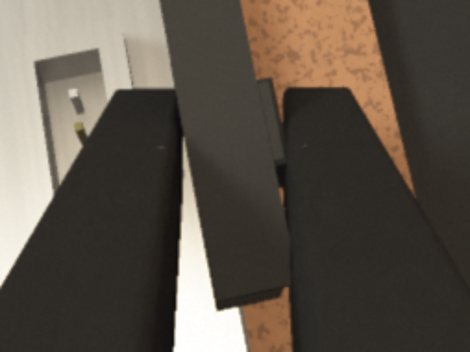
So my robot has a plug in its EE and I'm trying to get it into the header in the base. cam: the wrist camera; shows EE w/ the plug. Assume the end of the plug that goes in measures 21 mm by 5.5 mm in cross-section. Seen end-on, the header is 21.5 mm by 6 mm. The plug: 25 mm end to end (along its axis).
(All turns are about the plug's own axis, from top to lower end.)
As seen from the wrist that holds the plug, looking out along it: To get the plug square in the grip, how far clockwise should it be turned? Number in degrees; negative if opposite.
+11

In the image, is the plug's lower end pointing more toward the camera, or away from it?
Away

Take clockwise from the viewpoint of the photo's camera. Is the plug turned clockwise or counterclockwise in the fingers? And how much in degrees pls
11° counterclockwise

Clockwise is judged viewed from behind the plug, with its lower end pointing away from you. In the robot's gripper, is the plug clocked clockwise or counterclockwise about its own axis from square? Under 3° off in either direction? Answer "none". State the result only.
Counterclockwise
